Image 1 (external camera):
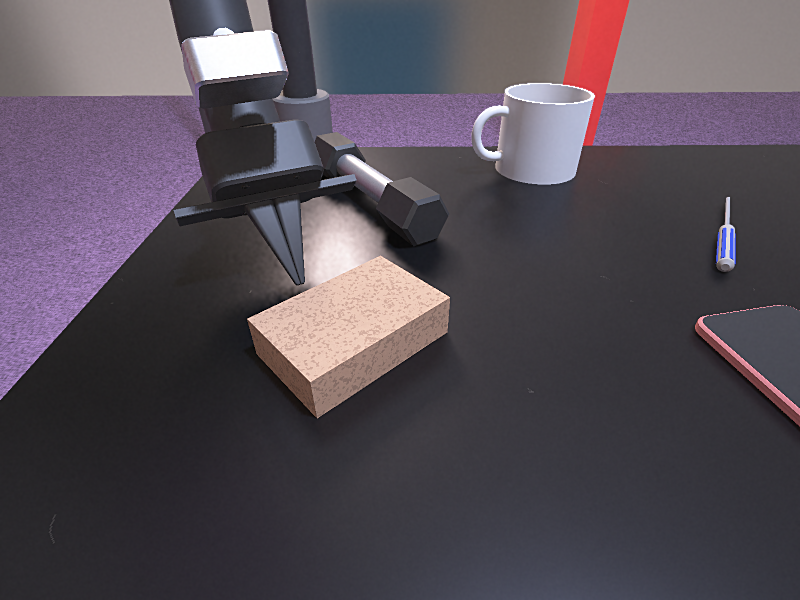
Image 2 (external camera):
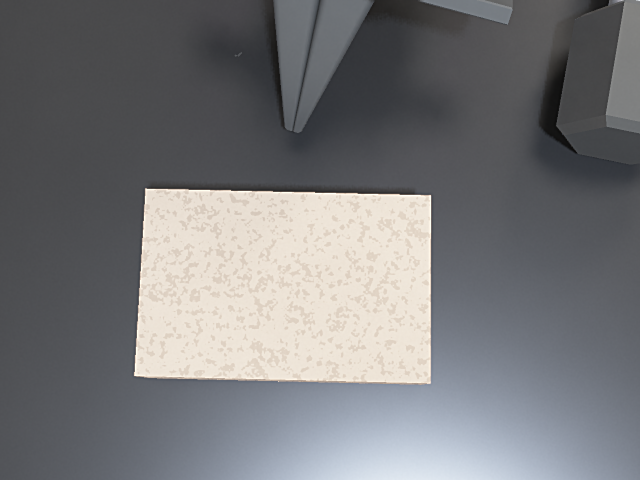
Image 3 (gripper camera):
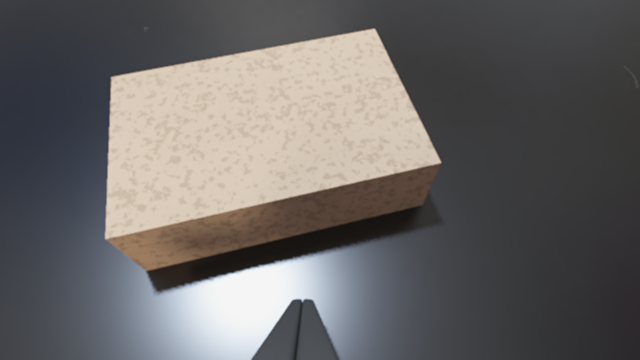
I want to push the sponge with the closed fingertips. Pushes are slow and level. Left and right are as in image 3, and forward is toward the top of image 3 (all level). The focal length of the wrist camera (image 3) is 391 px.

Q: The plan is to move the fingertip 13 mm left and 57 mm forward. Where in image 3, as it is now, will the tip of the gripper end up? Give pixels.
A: [270, 144]

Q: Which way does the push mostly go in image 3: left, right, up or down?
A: up

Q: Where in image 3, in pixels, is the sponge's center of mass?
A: [268, 141]

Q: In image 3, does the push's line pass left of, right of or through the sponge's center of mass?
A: Through it

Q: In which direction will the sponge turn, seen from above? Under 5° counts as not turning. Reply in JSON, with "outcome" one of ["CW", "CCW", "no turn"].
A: {"outcome": "no turn"}

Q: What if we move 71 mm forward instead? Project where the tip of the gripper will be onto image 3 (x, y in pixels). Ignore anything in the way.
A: [306, 114]
